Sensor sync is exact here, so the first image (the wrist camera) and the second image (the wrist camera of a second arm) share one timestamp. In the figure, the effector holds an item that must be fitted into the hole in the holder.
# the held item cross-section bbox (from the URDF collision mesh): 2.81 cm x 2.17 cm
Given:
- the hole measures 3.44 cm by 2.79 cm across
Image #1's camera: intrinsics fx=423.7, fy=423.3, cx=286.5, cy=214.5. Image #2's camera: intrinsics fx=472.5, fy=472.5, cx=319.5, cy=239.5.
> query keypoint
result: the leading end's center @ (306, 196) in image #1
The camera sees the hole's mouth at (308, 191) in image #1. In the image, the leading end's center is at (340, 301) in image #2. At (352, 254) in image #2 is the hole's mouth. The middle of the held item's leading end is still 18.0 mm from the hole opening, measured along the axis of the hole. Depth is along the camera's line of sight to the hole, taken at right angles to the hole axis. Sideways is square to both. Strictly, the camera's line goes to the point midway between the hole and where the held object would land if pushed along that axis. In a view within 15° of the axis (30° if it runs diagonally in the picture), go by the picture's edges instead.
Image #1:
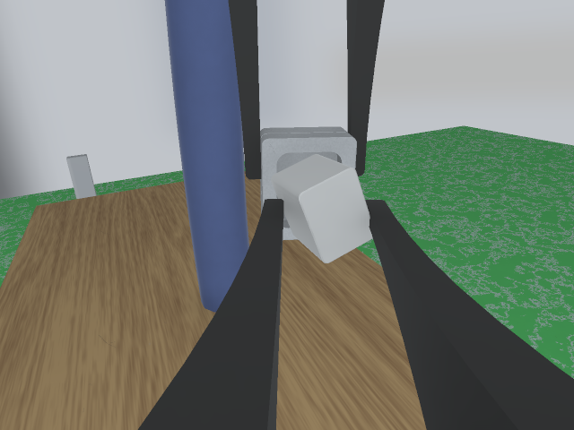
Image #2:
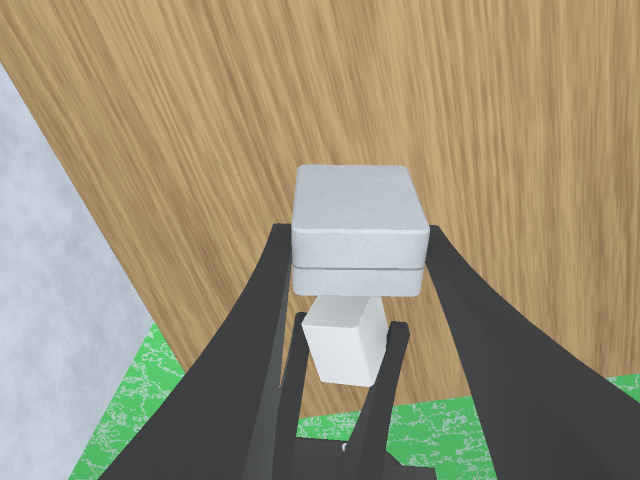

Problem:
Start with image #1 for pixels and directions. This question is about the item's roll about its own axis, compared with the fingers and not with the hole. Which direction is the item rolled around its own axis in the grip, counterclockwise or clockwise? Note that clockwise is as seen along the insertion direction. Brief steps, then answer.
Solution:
Across its leading end, its midline runs from (283, 208) to (328, 184)
Square in the fingers, that would run from (281, 198) to (330, 193)
So it's rolled about 22° counterclockwise
=> counterclockwise
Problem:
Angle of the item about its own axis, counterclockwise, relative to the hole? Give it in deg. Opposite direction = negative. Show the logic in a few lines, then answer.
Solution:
Across its leading end, its midline runs from (283, 208) to (328, 184)
Matched to the hole, that would run from (281, 199) to (330, 193)
So it's rolled about 21° counterclockwise
=> 21
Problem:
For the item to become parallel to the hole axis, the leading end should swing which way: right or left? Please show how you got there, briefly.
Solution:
Leading end at (306, 196)
20 mm back along its center line: (329, 210)
If it were straight, that would be at (314, 215)
The difference has a component of 15.2 px right
At about 2.89 px/mm, that's 15.2 / 2.89 = 5.3 mm
Its back end leans asin(5.3 / 20) = 15° that way, so its leading end points left
=> right
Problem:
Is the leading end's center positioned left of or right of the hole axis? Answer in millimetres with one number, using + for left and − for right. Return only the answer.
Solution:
1.8
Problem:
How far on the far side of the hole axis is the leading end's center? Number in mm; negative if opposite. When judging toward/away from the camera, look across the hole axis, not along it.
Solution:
-5.6
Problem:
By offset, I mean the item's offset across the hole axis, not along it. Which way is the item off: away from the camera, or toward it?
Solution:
toward
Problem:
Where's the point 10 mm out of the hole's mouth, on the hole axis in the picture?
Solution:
(312, 199)
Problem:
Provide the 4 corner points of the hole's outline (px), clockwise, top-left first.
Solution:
(276, 153), (342, 151), (338, 226), (277, 228)
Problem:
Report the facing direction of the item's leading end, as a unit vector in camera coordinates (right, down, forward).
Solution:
[-0.36, -0.29, 0.89]
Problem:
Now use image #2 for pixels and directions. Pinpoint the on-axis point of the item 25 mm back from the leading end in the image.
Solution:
(354, 352)
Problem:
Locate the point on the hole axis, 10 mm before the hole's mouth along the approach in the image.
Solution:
(351, 277)
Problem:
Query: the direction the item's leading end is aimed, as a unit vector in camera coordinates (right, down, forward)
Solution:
[-0.25, -0.85, -0.46]
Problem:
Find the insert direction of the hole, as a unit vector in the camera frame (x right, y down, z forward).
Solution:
[0.01, -0.84, -0.54]
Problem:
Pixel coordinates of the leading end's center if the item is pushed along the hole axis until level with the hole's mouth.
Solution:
(342, 261)
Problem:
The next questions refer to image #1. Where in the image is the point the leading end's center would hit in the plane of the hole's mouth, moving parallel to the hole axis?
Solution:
(300, 181)
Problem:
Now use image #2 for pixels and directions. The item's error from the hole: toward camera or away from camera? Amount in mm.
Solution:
Toward camera, 4.6 mm.
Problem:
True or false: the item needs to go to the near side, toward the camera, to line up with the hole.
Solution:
False
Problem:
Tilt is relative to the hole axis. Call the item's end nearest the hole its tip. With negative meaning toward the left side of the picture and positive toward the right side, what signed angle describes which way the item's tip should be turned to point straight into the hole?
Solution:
+15°
